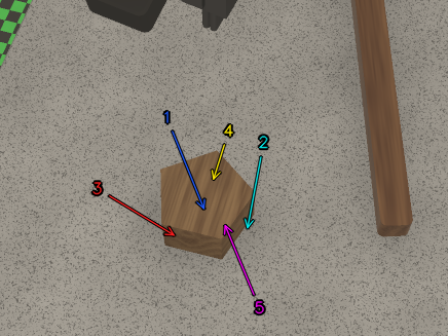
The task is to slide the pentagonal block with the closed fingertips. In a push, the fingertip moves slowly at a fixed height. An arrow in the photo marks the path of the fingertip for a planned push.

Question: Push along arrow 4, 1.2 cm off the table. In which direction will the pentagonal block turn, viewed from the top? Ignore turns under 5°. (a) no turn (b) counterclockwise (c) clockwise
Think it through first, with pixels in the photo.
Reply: The push goes from [224, 144] to [213, 179].
In the photo, it goes mostly down.
The center of mass is at [203, 205]. Projected to the push's height, it's at [204, 209].
The push's line passes through the center of mass.
Pushing down, through the center of mass, slides it with almost no turn.
Answer: a
